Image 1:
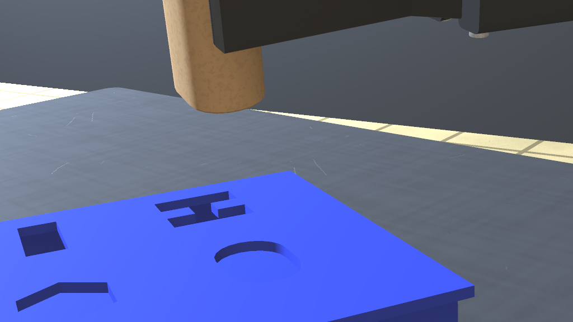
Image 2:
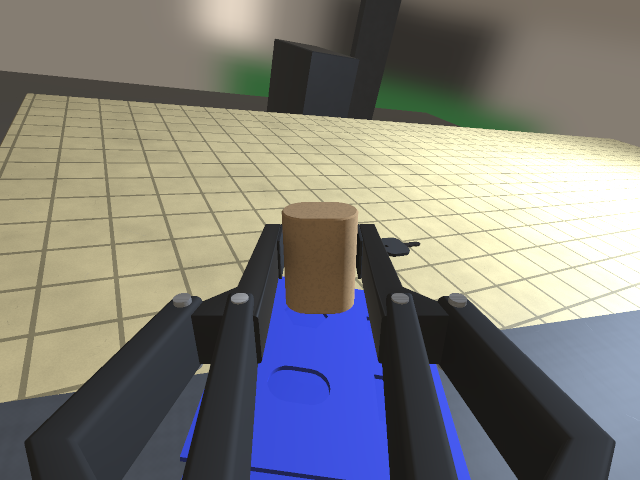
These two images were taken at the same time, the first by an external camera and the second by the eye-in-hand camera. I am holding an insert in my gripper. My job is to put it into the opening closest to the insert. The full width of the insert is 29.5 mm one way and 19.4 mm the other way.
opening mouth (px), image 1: (257, 260)
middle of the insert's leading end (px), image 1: (219, 91)
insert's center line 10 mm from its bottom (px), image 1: (215, 54)
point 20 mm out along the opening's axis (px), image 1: (252, 190)
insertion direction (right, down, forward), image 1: [0.06, 0.96, 0.27]
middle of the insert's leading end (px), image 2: (320, 301)
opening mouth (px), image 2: (299, 384)
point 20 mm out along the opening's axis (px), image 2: (306, 355)
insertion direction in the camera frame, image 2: [-0.18, 0.85, 0.49]
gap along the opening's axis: 47.2 mm
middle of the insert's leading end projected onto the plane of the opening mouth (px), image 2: (302, 374)
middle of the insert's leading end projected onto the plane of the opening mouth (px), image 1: (234, 263)

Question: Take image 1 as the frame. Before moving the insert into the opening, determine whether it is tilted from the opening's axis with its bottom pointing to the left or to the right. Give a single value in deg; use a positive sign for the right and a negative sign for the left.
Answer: 1

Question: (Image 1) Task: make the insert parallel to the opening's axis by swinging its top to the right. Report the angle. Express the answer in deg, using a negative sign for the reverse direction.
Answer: 1

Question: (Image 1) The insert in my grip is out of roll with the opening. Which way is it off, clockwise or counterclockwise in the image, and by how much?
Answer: Counterclockwise, by 2°.

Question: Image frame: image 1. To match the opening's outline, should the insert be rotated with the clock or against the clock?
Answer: with

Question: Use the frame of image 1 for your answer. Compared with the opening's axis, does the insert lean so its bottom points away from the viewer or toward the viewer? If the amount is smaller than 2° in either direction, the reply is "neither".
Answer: away

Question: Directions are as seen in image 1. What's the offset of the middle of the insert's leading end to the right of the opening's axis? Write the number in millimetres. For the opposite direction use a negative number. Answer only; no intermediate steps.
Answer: -6.3

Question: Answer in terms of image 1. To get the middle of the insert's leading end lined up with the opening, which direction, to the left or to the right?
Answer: right

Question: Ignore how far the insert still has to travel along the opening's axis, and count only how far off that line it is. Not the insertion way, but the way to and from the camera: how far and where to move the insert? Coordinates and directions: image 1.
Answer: 0.7 mm farther from the camera

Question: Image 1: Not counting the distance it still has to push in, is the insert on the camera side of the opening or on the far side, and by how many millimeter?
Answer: On the camera side, 0.7 mm.

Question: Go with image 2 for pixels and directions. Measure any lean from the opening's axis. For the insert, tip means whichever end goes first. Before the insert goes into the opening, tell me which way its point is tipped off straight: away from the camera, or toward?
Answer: Toward

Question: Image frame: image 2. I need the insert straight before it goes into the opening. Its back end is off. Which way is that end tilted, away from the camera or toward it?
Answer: Away from the camera.
